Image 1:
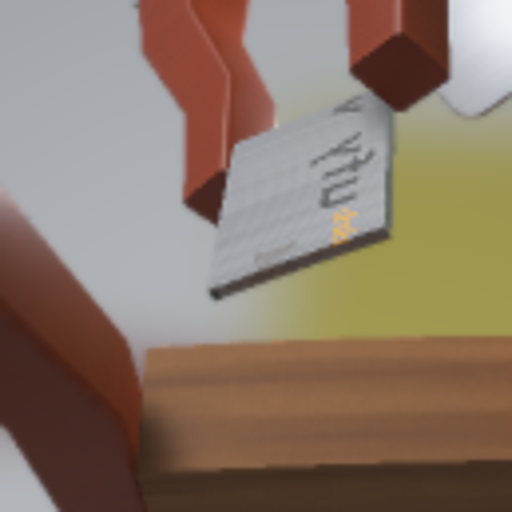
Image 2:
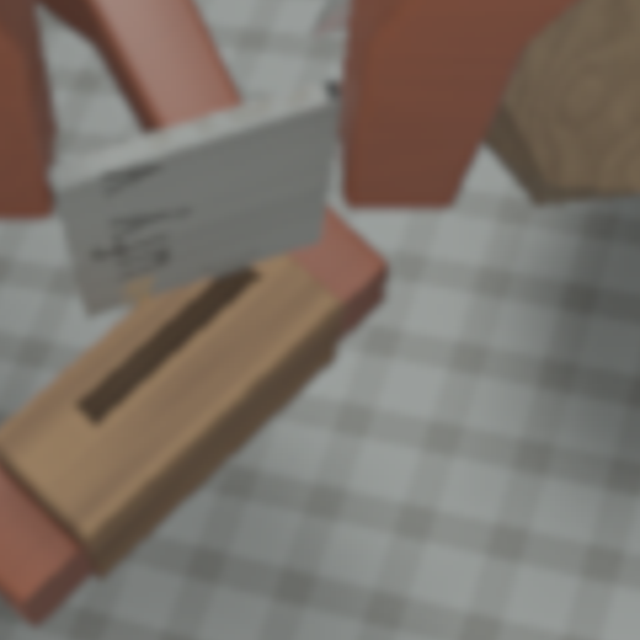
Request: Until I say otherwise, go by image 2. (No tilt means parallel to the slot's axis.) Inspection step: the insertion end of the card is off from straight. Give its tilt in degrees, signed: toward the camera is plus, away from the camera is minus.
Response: -7°
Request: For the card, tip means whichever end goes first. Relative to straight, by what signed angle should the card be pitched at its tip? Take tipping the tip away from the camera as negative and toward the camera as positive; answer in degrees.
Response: +7°
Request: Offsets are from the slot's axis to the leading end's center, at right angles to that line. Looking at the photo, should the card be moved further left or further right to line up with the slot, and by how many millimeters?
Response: Further left, 3.8 mm
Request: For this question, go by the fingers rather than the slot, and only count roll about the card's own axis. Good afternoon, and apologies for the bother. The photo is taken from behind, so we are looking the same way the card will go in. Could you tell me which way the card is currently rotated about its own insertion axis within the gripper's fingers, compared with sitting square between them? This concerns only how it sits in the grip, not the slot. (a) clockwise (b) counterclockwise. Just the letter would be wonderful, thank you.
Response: b
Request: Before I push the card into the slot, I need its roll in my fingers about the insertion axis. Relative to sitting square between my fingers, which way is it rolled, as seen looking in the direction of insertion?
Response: Counterclockwise
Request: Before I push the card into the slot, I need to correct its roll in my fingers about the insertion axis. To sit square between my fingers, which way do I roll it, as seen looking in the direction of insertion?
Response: Clockwise
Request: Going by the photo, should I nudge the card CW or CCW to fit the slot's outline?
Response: Nudge it 26° CCW.
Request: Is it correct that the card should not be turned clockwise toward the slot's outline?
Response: Yes
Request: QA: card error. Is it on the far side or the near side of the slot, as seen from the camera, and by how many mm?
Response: Near side, 2.0 mm
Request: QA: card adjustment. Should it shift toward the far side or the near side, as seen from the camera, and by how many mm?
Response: Far side, 2.0 mm
